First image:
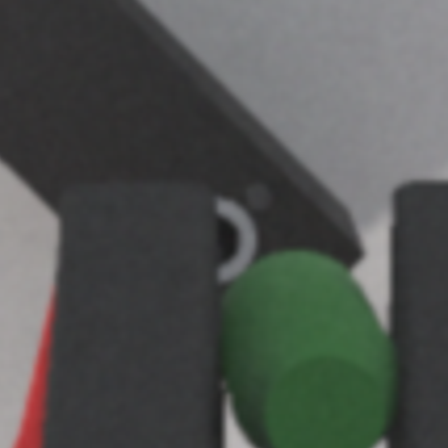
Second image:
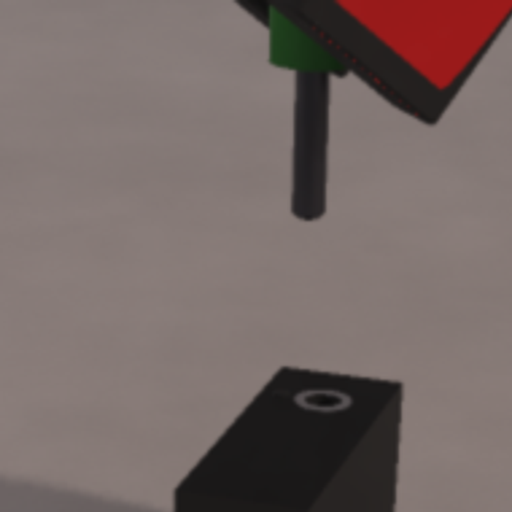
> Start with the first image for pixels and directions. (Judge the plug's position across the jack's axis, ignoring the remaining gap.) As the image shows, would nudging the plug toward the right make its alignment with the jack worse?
Yes
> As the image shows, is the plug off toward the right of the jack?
Yes
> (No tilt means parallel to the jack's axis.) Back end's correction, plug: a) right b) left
b
